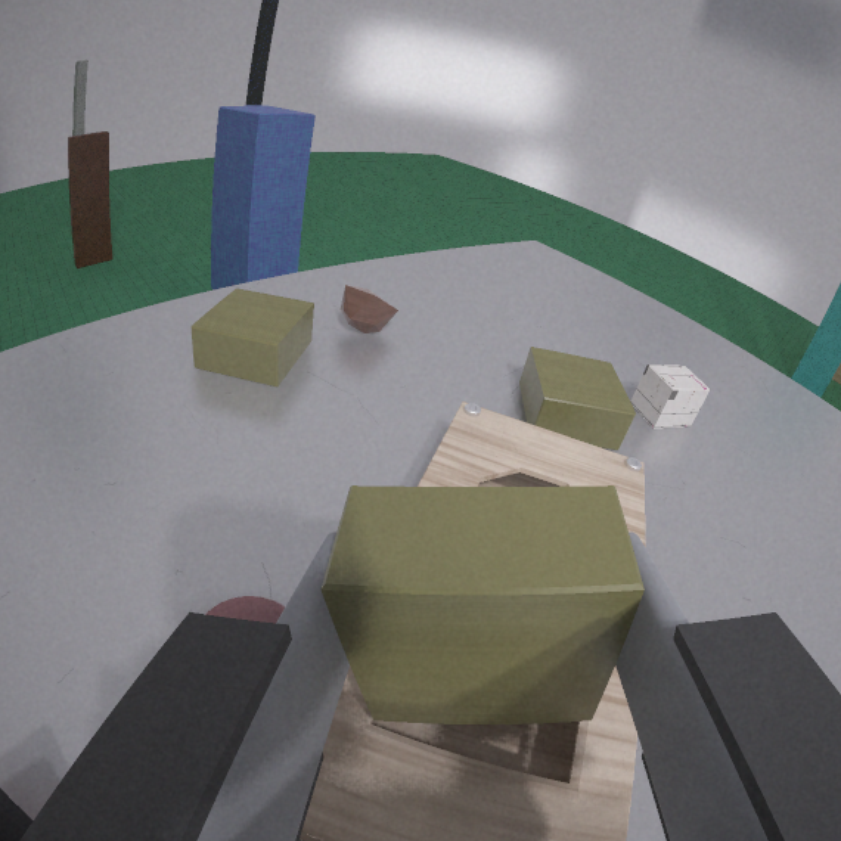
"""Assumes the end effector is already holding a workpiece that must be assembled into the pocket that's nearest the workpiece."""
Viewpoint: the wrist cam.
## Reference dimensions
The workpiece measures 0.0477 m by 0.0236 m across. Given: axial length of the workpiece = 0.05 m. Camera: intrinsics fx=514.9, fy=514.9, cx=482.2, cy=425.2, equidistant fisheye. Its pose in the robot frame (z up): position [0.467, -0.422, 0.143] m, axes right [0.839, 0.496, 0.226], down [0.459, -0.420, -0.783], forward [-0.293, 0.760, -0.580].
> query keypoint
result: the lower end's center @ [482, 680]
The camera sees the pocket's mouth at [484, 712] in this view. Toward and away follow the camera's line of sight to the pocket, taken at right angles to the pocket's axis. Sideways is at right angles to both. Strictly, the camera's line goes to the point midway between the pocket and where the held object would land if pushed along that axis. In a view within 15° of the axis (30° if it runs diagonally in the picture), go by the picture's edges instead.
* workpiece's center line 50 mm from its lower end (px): [482, 533]
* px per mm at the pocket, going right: 4.1
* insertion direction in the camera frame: [-0.23, 0.78, 0.58]
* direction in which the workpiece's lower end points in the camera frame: [0.00, 0.83, 0.56]
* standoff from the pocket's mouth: 9.0 mm
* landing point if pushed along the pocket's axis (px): [474, 694]
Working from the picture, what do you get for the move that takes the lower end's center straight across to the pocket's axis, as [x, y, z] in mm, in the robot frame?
[4.6, -2.7, 0.0]
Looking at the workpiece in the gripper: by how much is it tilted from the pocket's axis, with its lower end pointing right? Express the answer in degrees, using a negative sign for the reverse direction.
13
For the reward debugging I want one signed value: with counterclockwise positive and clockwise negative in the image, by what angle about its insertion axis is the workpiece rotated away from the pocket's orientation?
14°
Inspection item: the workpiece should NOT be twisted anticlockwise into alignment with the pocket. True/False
True
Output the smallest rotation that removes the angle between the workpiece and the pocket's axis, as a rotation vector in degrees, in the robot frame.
[-5, 12, 0]
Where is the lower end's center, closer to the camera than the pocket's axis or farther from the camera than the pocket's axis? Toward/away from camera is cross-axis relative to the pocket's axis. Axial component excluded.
farther
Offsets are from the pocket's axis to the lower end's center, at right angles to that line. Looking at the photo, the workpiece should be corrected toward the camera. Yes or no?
Yes
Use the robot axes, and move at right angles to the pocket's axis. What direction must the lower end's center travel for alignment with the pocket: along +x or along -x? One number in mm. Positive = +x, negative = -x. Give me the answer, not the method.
4.6
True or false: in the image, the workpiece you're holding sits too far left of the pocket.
True
